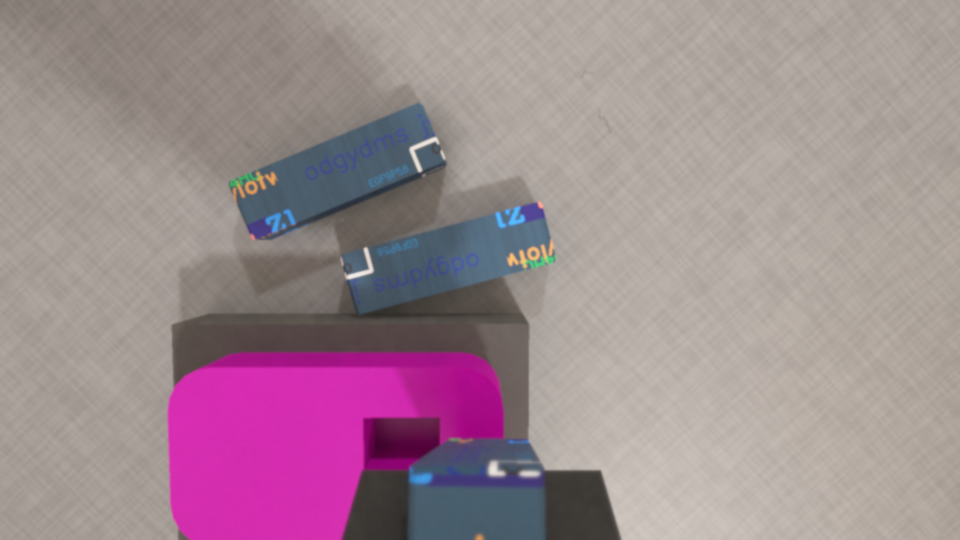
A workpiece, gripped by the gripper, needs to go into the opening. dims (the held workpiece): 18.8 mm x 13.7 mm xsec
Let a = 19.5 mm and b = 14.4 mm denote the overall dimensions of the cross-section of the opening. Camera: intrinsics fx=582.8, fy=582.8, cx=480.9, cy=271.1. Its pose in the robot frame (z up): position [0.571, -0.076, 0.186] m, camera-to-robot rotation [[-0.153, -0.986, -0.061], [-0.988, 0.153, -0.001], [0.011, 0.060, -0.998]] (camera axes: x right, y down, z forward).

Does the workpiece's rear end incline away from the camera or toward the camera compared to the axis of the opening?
Toward
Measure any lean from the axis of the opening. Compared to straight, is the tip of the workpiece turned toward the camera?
No
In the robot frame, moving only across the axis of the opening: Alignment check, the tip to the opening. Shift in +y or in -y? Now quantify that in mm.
+y, 21 mm
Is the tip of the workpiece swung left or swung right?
It's swung right.
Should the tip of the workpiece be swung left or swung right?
It should be swung left.
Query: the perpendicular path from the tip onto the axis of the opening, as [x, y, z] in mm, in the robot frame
[5.8, 21.3, 0.0]
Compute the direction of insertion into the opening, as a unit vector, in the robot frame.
[0.00, 0.00, -1.00]
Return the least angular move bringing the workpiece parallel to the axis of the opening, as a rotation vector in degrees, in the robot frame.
[0, -16, 0]
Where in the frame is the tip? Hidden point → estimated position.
[488, 468]
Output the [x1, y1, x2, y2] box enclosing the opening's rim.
[362, 417, 440, 473]
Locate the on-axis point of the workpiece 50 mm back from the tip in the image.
[480, 504]
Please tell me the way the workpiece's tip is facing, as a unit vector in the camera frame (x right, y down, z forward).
[0.04, 0.21, 0.98]
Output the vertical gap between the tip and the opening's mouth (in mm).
9 mm
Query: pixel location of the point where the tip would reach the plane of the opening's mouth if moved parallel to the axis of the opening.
[488, 454]
